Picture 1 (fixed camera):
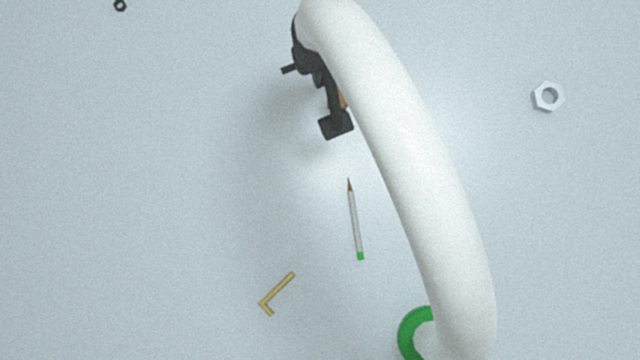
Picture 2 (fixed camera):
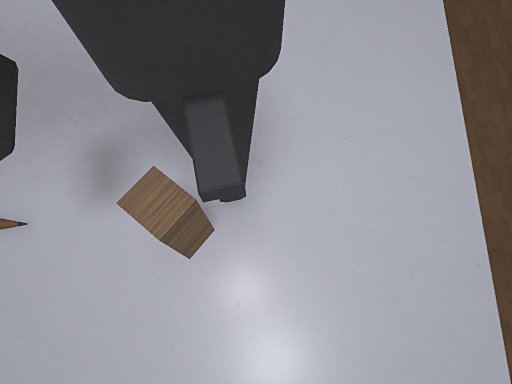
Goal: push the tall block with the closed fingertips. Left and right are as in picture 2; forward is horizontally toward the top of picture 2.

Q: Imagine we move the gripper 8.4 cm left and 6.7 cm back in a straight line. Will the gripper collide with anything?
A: Yes
